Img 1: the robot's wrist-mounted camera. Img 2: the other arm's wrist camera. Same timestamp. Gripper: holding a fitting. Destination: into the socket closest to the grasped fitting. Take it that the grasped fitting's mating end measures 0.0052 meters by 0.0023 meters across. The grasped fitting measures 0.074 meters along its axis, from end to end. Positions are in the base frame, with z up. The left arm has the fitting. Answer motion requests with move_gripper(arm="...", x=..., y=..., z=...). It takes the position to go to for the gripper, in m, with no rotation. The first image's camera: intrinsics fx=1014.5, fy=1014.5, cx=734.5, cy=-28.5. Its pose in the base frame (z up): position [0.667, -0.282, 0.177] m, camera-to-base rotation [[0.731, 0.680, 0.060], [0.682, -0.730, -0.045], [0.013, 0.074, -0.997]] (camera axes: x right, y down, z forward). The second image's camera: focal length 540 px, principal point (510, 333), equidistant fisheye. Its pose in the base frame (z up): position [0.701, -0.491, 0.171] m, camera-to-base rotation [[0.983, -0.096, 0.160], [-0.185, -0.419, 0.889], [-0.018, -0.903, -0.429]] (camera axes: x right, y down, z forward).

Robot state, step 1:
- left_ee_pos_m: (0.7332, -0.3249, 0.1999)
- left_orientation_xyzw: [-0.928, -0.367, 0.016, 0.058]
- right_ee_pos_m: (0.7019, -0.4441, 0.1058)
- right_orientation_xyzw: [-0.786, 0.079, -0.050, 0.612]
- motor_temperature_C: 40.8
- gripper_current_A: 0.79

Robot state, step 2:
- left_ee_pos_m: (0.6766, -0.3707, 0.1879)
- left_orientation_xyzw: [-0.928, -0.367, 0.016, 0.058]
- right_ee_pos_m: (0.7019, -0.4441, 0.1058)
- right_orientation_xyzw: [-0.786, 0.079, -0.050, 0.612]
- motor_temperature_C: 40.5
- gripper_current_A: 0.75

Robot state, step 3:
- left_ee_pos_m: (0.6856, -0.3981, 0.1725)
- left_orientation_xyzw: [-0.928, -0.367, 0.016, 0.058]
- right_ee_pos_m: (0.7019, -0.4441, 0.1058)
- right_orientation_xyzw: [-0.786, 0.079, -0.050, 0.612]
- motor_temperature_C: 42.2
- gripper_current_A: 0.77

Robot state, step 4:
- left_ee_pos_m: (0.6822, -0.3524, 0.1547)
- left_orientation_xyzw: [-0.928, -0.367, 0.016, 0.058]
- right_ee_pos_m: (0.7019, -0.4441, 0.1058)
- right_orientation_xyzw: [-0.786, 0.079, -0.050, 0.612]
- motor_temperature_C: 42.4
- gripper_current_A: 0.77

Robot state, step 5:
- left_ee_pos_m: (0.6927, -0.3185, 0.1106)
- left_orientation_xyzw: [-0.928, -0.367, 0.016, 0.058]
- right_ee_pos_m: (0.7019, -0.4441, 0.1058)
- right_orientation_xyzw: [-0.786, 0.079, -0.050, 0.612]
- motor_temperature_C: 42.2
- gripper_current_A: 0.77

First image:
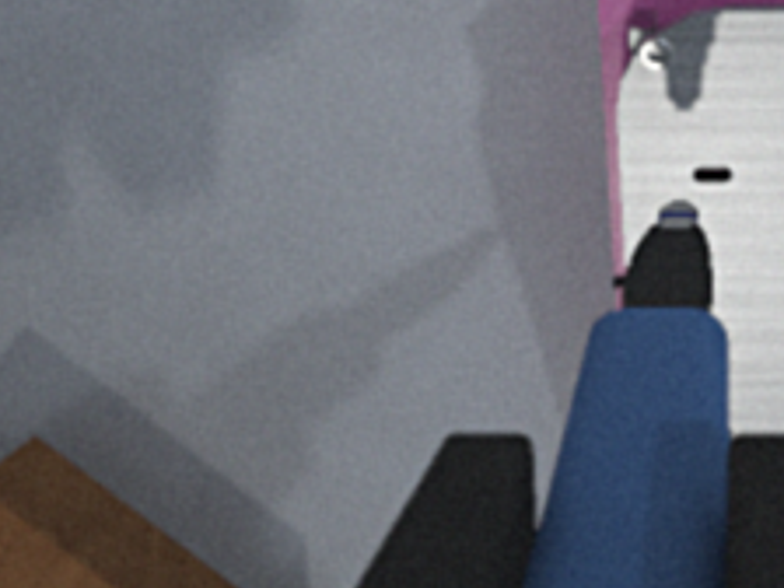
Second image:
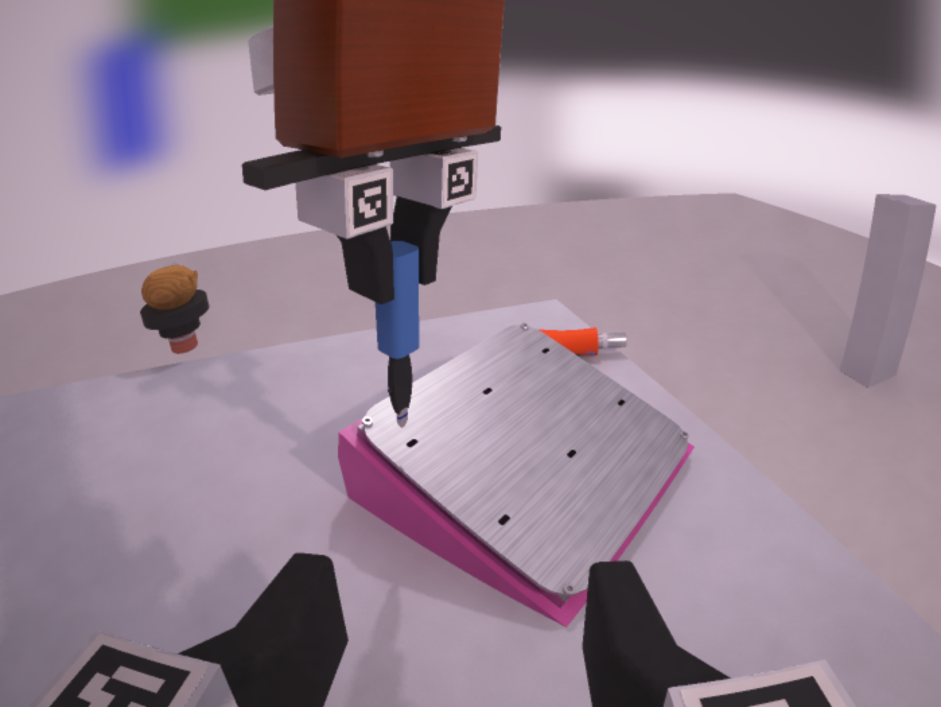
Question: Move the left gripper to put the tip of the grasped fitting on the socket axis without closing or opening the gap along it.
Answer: move_gripper(arm="left", x=0.6977, y=-0.3178, z=0.1096)
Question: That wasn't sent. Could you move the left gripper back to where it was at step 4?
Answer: move_gripper(arm="left", x=0.6822, y=-0.3524, z=0.1547)
